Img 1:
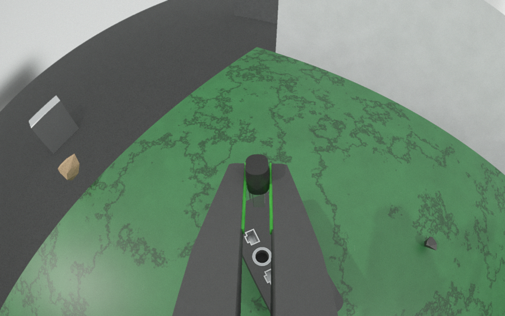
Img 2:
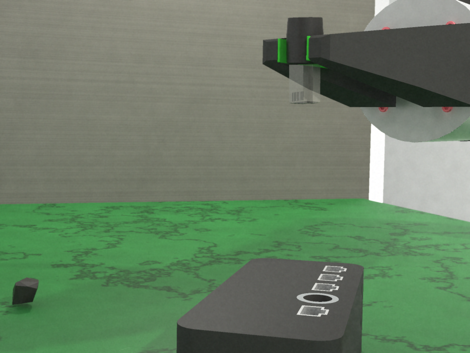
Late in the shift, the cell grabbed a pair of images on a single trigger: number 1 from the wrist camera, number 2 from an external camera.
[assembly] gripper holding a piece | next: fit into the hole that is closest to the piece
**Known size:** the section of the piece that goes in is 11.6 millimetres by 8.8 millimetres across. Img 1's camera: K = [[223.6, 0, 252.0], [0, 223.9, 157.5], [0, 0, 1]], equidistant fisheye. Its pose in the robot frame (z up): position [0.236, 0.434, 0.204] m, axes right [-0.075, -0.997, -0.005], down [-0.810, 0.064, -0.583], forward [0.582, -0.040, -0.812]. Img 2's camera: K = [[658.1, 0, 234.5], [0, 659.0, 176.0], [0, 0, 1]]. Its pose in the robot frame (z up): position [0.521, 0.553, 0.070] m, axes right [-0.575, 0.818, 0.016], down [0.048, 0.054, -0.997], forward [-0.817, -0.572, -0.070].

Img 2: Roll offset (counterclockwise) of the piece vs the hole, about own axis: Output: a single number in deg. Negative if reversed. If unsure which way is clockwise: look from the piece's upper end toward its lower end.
-26
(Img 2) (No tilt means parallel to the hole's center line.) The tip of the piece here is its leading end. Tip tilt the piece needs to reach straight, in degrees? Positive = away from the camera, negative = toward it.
-8°
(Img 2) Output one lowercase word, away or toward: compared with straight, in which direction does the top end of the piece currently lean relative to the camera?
toward
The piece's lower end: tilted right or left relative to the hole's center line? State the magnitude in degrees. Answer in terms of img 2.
1° right
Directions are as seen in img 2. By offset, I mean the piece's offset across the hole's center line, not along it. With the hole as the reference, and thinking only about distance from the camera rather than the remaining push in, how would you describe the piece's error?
Further from the camera than the target
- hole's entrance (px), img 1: (252, 237)
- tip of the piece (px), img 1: (259, 199)
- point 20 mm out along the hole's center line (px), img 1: (252, 230)
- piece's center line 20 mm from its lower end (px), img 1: (257, 179)
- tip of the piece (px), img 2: (304, 102)
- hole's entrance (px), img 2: (310, 310)
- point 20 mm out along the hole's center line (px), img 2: (312, 261)
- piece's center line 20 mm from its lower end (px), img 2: (304, 50)
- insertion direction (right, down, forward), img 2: [-0.02, 1.00, 0.07]
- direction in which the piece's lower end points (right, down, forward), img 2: [0.02, 0.98, 0.20]
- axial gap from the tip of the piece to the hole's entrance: 82.3 mm
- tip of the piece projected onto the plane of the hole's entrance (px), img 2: (299, 309)
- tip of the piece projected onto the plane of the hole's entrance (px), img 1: (257, 236)
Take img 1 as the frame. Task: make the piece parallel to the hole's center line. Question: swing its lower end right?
no
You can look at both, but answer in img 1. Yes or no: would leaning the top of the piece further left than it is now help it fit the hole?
no
